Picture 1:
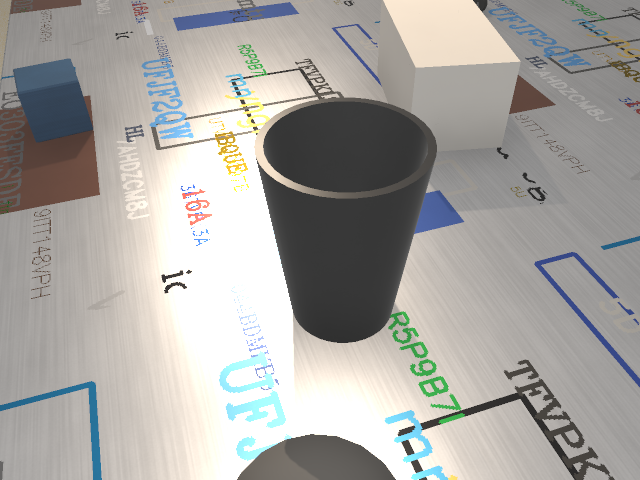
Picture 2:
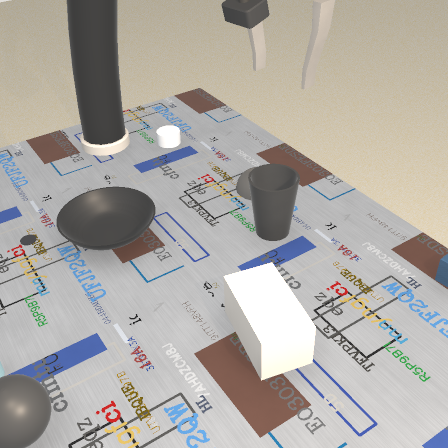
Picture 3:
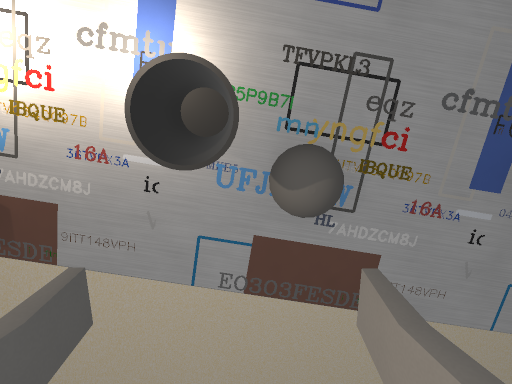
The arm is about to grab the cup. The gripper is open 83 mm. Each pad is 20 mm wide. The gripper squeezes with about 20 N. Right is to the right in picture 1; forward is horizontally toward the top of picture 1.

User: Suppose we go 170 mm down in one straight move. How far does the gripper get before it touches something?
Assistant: All the way
